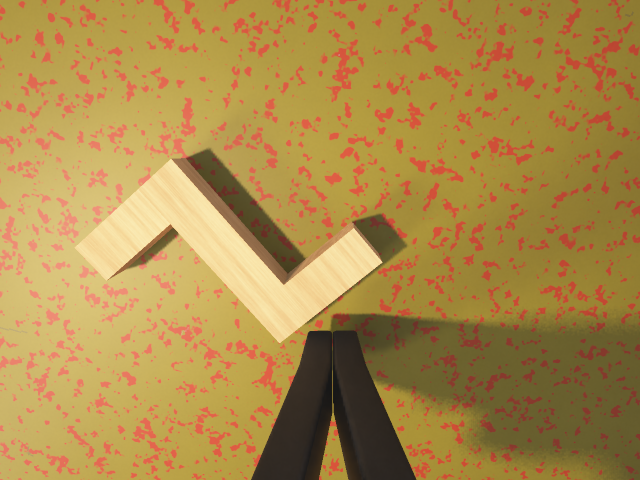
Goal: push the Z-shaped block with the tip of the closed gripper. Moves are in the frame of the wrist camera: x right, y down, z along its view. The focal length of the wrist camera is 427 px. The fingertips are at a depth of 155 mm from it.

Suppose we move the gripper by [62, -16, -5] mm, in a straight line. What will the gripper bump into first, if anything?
Nothing

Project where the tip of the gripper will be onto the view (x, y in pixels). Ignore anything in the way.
[509, 313]
